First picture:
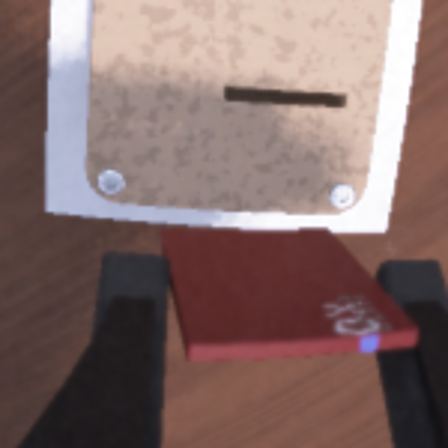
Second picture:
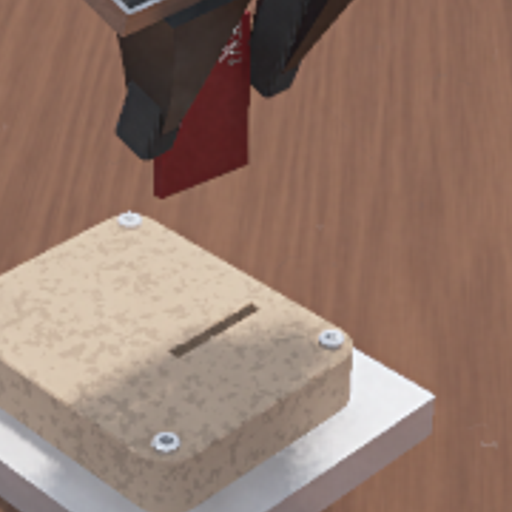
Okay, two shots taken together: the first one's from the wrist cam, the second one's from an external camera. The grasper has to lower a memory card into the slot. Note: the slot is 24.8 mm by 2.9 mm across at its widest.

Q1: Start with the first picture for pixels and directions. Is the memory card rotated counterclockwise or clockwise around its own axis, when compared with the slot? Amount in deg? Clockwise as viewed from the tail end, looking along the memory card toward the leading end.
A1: 1 deg counterclockwise

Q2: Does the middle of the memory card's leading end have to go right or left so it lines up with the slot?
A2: Right

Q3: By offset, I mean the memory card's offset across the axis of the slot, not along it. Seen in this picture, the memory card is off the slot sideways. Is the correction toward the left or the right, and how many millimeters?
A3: Toward the right, 13.0 mm

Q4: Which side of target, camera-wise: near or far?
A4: Far.

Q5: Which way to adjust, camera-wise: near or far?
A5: Near.

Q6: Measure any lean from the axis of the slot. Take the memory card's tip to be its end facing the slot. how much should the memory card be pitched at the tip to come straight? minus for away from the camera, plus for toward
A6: +4°

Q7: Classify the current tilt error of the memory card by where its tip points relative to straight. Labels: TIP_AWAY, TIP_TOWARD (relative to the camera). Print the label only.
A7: TIP_AWAY

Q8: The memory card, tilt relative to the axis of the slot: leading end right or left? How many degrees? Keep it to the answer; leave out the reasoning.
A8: 8 deg left

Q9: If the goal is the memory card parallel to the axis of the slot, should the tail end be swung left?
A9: Yes
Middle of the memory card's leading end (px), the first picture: [245, 234]
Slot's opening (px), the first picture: [286, 98]
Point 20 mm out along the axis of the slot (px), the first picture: [302, 131]
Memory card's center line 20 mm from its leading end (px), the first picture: [279, 297]
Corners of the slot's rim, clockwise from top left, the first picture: [225, 87], [347, 94], [345, 108], [224, 101]
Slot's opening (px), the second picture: [215, 329]
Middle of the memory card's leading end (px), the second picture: [202, 180]
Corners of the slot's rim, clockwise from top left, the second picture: [168, 350], [250, 302], [260, 308], [178, 356]
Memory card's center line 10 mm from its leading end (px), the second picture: [202, 133]
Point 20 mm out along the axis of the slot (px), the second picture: [216, 252]
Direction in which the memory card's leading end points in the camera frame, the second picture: [0.00, 0.90, 0.43]
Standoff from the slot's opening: 45.9 mm
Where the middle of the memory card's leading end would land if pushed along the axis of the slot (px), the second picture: [201, 366]
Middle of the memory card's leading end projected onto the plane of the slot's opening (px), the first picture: [227, 128]

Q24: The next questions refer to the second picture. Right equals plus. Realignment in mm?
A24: 2.9 mm

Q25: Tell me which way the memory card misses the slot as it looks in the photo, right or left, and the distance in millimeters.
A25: Left, 2.9 millimeters
